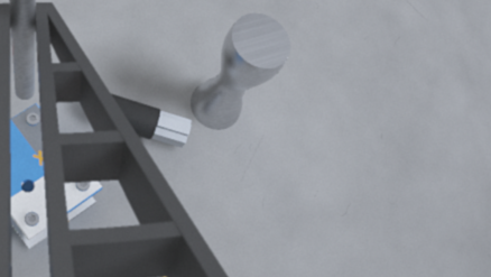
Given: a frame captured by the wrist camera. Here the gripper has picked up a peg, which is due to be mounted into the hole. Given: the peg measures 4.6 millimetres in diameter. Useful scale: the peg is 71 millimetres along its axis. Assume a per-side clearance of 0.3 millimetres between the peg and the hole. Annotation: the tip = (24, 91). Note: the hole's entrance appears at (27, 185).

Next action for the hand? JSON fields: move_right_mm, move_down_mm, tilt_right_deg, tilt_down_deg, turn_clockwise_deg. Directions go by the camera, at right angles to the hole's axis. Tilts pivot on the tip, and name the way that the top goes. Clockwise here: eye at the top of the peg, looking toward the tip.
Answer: {"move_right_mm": -0.1, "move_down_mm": 0.2, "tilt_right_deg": 0, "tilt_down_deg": 0, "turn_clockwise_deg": 0}
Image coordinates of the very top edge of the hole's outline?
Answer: (27, 179)
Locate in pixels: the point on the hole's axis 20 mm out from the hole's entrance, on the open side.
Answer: (27, 171)
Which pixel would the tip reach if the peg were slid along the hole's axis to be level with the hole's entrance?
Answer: (28, 185)
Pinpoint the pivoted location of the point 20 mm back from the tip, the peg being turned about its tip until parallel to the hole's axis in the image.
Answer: (23, 50)
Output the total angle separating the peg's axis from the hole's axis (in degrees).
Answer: 0
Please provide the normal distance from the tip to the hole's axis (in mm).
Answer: 0.2
